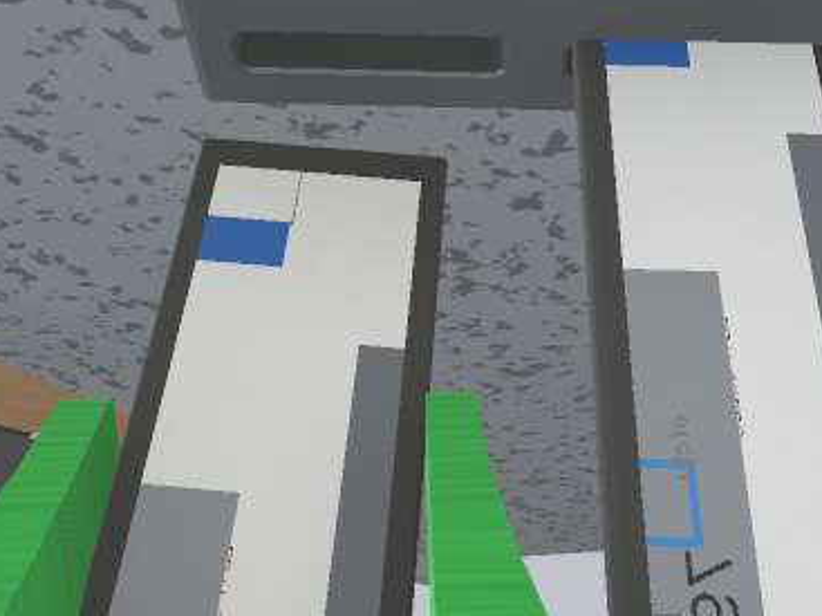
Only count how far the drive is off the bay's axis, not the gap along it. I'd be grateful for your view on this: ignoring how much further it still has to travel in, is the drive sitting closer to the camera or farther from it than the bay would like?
farther
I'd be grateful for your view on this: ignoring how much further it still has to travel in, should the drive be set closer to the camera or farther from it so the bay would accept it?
closer
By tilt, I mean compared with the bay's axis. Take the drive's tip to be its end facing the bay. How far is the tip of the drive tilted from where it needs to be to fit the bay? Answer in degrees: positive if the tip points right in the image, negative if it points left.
+4°
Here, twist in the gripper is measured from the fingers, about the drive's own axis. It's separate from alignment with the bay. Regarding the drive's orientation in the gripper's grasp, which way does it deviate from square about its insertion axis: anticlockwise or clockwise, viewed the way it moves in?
Clockwise
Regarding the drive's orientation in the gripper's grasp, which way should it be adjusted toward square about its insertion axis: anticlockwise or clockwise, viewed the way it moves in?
Anticlockwise
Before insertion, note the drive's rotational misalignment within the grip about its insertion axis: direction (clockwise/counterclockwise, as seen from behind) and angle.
Clockwise, 2°
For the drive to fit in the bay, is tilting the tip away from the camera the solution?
No
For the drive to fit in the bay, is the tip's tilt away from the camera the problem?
Yes
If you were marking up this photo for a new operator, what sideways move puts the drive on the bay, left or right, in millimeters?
Right, 5 mm
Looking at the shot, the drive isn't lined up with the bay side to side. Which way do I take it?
Right
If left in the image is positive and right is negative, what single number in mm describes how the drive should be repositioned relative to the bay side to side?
-5 mm
